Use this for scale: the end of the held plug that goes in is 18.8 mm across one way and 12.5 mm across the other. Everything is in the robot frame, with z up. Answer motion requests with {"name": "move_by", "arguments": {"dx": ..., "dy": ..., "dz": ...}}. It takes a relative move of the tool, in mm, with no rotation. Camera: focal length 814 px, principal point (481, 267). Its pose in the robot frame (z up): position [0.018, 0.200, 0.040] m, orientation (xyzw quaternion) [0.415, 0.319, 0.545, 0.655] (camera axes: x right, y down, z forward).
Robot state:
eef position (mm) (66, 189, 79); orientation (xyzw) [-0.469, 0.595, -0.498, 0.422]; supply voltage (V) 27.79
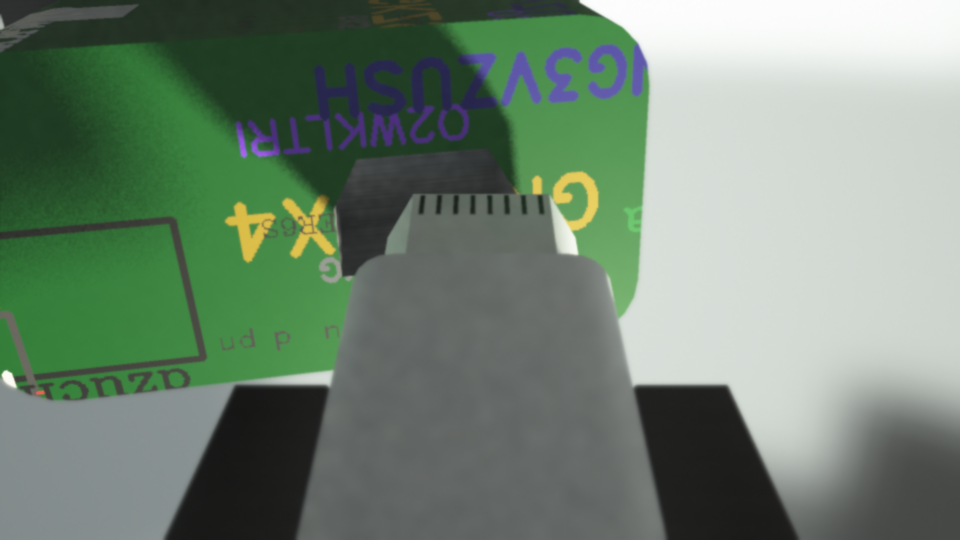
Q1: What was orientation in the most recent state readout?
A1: [-0.469, 0.595, -0.498, 0.422]

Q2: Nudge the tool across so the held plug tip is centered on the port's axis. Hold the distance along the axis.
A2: {"name": "move_by", "arguments": {"dx": -2, "dy": -5, "dz": -2}}
